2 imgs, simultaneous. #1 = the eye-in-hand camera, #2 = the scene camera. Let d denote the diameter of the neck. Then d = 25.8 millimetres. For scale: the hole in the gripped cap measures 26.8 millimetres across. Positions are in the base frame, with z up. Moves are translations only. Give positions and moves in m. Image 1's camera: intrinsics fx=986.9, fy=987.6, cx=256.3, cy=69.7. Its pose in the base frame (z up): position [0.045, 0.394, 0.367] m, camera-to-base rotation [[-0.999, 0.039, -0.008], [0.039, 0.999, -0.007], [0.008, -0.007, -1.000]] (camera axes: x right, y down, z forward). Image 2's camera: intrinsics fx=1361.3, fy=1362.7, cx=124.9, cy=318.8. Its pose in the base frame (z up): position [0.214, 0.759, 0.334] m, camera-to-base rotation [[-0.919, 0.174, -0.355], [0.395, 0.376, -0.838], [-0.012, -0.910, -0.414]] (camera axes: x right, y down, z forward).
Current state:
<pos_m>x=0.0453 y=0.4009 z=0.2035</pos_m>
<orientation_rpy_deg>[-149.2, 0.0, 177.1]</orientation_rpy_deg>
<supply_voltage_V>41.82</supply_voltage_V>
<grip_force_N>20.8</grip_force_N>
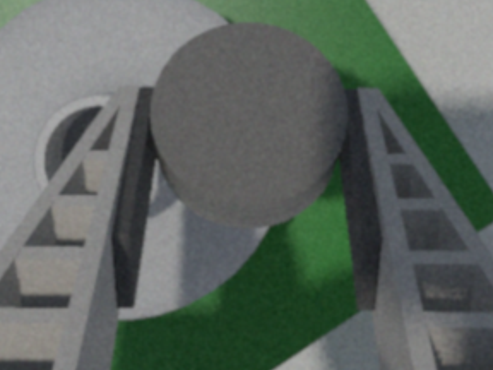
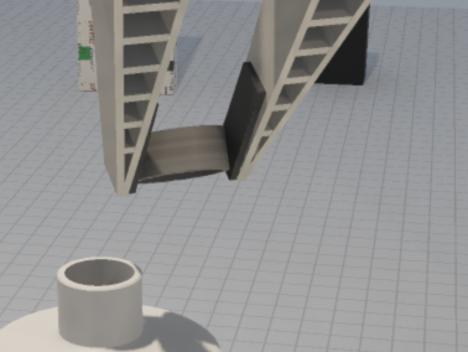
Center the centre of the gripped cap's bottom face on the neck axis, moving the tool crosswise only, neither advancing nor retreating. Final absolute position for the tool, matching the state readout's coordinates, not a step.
x=0.0738 y=0.4054 z=0.2035
